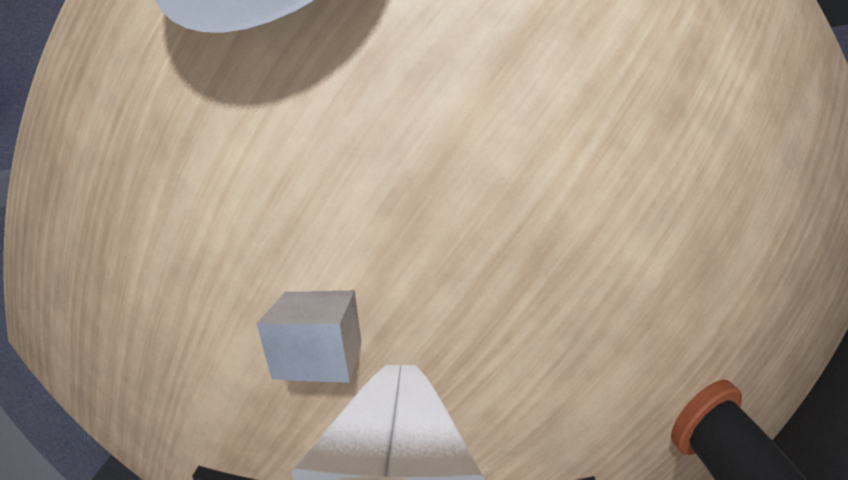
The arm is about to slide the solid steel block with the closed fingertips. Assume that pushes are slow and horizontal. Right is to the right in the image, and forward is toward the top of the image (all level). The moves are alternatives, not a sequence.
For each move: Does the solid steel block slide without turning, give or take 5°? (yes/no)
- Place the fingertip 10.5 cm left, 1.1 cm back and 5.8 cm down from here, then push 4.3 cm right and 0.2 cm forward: yes
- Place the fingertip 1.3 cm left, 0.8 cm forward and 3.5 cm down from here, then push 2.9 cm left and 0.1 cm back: no
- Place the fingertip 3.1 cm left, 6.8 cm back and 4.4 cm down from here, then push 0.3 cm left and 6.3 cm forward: no
